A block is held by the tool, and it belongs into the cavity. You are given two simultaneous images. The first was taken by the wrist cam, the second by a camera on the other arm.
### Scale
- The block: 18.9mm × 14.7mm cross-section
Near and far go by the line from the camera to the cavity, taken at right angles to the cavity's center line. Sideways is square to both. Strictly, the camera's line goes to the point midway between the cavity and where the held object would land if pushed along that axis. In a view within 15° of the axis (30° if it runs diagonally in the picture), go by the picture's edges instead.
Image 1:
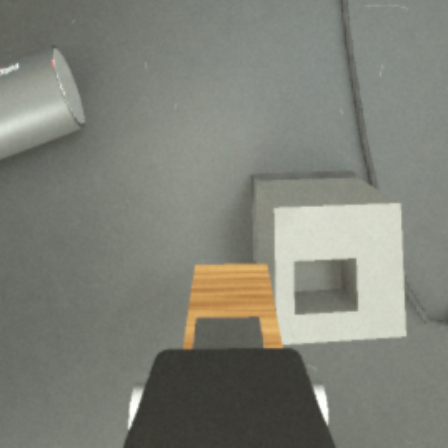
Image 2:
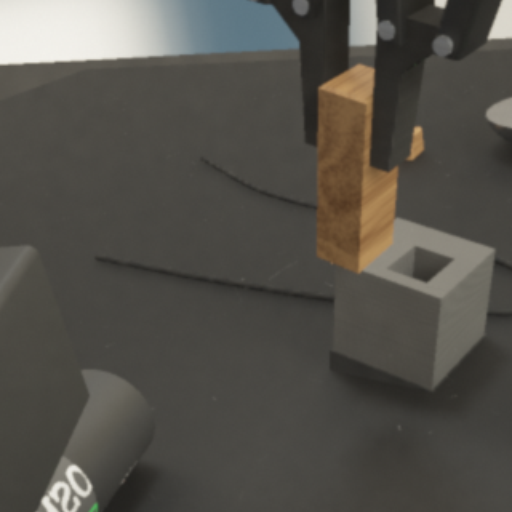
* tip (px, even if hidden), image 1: x=231, y=290
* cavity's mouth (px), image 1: x=326, y=286
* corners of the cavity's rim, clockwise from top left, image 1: x=293, y=261, x=356, y=258, x=358, y=311, x=294, y=315
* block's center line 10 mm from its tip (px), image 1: x=231, y=312
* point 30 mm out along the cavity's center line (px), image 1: x=364, y=344
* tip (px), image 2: x=355, y=252
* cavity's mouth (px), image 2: x=420, y=263
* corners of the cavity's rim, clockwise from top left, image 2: x=385, y=268, x=415, y=245, x=455, y=259, x=426, y=283
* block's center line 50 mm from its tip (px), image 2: x=361, y=98
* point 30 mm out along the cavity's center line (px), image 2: x=428, y=181
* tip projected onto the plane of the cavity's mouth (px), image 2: x=353, y=295
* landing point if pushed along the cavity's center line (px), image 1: x=226, y=266
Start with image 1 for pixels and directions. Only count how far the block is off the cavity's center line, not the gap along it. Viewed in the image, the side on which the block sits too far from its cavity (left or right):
Left
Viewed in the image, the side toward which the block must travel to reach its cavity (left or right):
Right
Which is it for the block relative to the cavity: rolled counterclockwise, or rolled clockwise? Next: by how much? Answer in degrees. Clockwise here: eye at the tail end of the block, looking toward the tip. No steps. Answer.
0°
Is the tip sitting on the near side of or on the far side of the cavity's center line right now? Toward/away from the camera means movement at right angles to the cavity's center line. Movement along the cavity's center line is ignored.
near side
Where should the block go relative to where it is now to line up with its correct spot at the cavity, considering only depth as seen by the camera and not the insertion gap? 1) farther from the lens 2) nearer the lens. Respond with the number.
1
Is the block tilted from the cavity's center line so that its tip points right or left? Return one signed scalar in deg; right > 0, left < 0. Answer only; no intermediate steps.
6
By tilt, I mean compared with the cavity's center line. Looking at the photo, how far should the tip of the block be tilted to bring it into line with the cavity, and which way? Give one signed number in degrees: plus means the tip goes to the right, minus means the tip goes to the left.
-6°
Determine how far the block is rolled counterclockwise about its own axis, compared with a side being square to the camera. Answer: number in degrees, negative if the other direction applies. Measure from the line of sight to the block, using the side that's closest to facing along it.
-1
